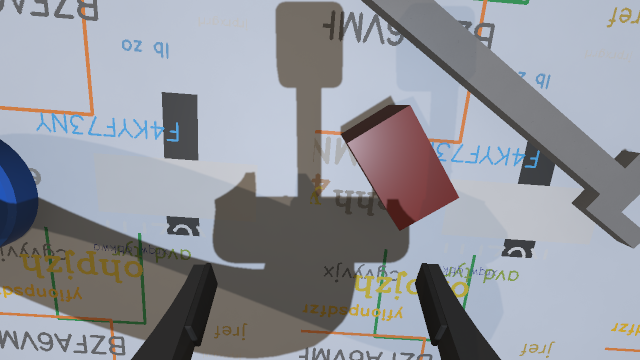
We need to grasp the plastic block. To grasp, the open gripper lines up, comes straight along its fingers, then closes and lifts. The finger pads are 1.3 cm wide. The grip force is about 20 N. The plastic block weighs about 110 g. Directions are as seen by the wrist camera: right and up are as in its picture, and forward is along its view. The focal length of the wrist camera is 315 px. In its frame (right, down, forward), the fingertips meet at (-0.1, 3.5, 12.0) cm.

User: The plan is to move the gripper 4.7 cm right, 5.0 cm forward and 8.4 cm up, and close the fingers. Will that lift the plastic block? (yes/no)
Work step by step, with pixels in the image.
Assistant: Open fingertips: (334, 89) and (477, 90)
Their height above the table: 4.5 cm
Way in: clear.
The fingers overlap it by 1.0 cm from their tips.
They meet a corner or a slope.
That's too steep for friction to hold.
Answer: no
